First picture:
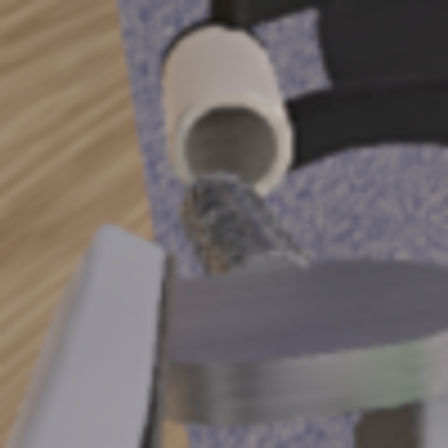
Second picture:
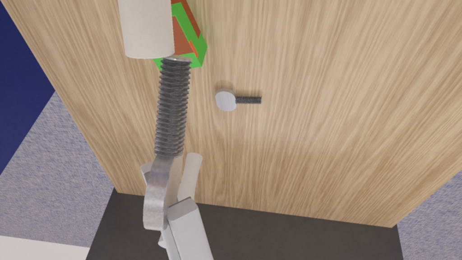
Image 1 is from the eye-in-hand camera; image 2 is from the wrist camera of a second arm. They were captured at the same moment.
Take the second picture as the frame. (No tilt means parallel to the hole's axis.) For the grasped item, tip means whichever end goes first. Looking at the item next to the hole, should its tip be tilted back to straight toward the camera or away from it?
Its tip should be tilted back toward the camera.

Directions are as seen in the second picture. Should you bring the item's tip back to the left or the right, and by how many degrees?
The left, 10°

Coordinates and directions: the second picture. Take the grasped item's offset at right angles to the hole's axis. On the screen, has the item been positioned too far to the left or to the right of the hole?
It has been positioned too far to the right.

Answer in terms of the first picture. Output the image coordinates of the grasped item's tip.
(219, 211)

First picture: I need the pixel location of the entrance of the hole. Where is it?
(231, 148)

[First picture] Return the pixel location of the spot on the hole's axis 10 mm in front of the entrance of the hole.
(237, 182)

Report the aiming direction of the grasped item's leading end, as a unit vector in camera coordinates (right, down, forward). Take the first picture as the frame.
[-0.19, -0.15, 0.97]

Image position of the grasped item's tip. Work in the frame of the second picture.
(176, 56)

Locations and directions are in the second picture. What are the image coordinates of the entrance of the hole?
(150, 54)

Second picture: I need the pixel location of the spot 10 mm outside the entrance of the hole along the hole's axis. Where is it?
(154, 86)

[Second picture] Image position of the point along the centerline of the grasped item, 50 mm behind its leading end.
(164, 199)

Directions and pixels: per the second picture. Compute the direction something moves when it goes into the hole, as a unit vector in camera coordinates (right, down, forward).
[0.00, -0.91, -0.40]

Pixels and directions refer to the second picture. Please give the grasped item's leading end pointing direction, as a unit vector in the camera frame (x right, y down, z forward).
[0.14, -0.94, -0.30]

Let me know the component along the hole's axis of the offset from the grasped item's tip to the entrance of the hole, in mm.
1.0 mm

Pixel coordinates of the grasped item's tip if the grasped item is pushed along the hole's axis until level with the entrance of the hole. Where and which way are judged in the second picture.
(176, 53)

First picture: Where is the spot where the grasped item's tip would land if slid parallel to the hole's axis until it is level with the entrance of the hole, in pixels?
(219, 208)
